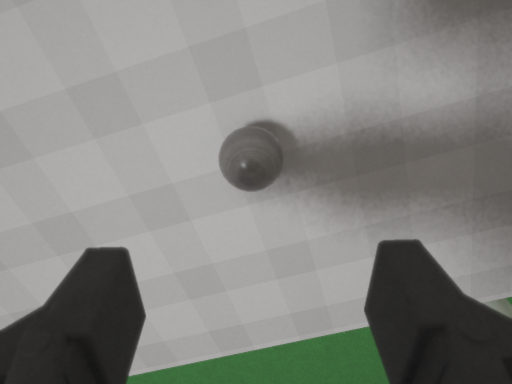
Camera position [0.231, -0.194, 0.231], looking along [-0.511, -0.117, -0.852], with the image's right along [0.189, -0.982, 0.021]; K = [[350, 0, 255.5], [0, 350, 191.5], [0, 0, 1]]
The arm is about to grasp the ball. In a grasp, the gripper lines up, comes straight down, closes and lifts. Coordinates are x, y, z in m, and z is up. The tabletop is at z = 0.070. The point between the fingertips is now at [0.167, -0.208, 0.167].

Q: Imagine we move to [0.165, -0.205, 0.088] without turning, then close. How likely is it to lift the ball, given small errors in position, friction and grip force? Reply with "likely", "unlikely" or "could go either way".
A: could go either way
